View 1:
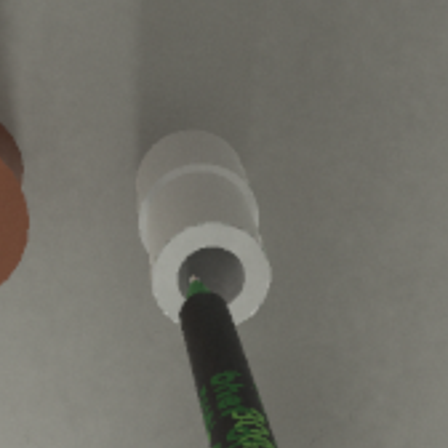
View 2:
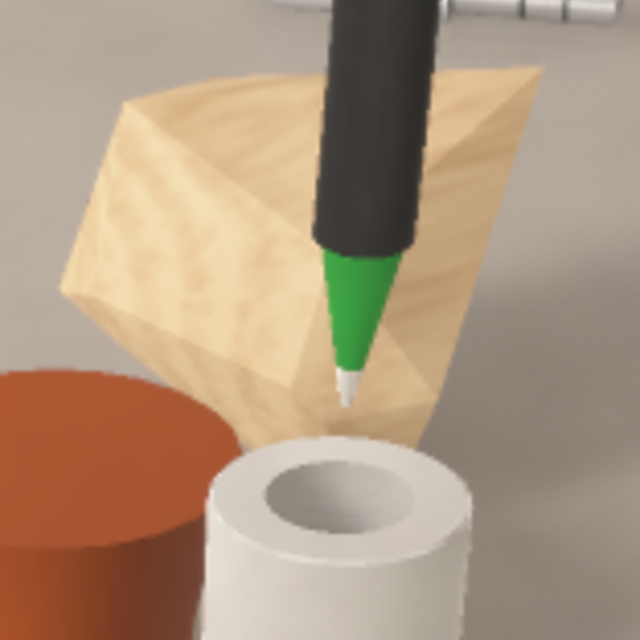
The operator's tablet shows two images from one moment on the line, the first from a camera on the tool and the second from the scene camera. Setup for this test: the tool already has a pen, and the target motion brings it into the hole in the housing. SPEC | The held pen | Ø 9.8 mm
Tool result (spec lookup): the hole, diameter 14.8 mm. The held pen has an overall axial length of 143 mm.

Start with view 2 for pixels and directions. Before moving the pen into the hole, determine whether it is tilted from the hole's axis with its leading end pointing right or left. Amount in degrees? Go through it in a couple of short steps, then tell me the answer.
Leading end at (346, 405)
30 mm back along its center line: (374, 128)
If it were straight, that would be at (366, 123)
The difference has a component of 8.2 px right
At about 10.82 px/mm, that's 8.2 / 10.82 = 0.8 mm
Its rear end leans asin(0.8 / 30) = 2° that way, so its leading end points left
=> 2 degrees left

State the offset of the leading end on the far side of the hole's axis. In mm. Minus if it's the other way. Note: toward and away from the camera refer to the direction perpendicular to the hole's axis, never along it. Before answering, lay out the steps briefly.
View 2: leading end at (346, 405), hole at (340, 496)
View 1: leading end at (193, 278), hole at (211, 278)
Let g be the gap along the axis, d the offset away from view 2's camera, and s the offset to the right in view 2
s ≈ 0.0 mm
In view 2 it looks 9.1 mm out along the axis: 0.87 g + 0.49 d = 9.1
In view 1 it looks -0.9 mm out along the axis: 0.39 g - 0.7 d - 0.6 s = -0.9
Solving: g = 7.4 mm, d = 5.4 mm
=> 5.4
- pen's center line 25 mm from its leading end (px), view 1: (208, 328)
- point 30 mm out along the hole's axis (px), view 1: (224, 337)
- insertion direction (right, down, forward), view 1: [0.03, -0.45, 0.89]
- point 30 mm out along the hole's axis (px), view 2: (359, 219)
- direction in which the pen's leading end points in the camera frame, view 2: [0.03, 0.79, 0.62]
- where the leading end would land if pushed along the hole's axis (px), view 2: (341, 470)
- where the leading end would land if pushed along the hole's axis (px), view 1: (191, 265)
